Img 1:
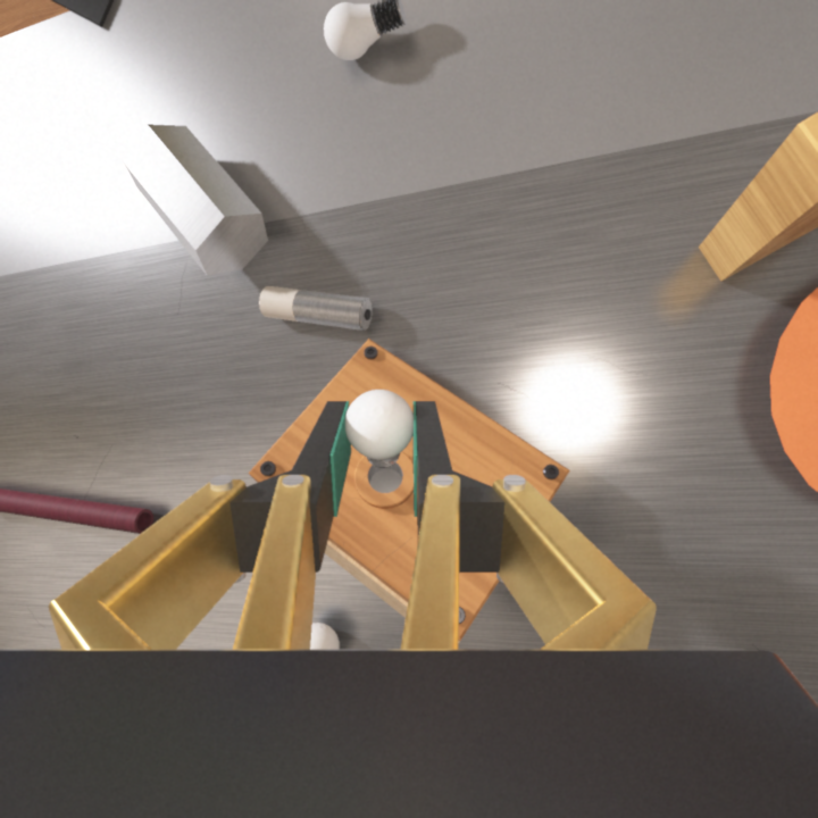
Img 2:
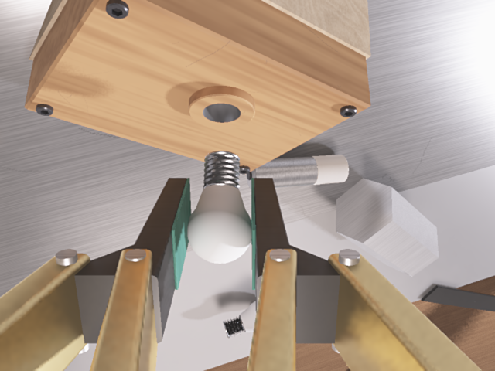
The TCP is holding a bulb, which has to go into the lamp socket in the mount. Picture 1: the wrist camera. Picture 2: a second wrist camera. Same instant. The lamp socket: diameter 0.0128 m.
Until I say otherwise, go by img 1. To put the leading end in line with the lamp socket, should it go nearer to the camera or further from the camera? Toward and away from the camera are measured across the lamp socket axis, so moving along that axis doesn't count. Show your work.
Img 1: leading end at (382, 452), lamp socket at (385, 475)
Img 2: leading end at (222, 158), lamp socket at (221, 113)
Let g be the gap along the axis, d the offset away from img 1's camera, and s the offset to the right in img 1
s ≈ 0.3 mm
In img 1 it looks 7.9 mm out along the axis: 0.29 g + 0.96 d = 7.9
In img 2 it looks 14.7 mm out along the axis: 0.86 g + 0.5 d + 0.11 s = 14.7
Solving: g = 14.9 mm, d = 3.7 mm
Answer: nearer
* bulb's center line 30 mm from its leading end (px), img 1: (379, 417)
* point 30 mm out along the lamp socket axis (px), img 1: (381, 447)
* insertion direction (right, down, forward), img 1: [0.00, 0.40, 0.91]
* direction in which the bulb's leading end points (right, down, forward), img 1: [-0.01, 0.40, 0.91]
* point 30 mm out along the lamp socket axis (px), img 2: (220, 196)
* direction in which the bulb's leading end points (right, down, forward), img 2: [0.01, -0.92, 0.38]
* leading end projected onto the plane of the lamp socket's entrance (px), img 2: (223, 118)
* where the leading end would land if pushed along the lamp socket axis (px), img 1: (384, 465)
